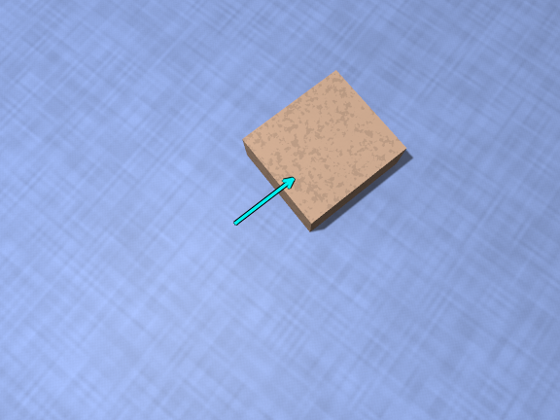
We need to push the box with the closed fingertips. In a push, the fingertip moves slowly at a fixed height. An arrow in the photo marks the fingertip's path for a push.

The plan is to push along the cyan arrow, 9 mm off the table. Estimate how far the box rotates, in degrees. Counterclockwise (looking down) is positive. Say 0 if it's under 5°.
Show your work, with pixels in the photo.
The push goes from (235, 223) to (292, 179).
In the photo, it goes mostly right.
The center of mass is at (322, 151).
The push's line passes through the center of mass.
Pushing right, through the center of mass, slides it with almost no turn.
Answer: 0
